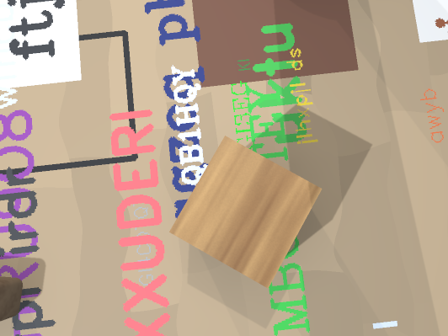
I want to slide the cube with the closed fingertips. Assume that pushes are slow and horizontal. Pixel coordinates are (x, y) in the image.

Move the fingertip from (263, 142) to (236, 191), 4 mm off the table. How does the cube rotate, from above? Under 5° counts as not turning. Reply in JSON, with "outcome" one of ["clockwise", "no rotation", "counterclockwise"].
{"outcome": "counterclockwise"}
